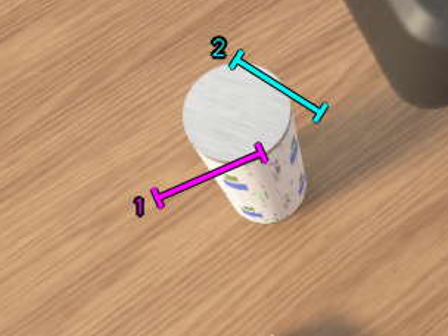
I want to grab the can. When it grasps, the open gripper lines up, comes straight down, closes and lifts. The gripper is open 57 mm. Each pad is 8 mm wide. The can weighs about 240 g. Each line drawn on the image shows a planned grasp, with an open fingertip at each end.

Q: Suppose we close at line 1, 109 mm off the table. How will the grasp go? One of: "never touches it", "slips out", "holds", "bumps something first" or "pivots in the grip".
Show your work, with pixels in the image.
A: Open fingertips: (157, 198) and (261, 152)
Way in: a finger hits the can at (252, 128).
Answer: bumps something first
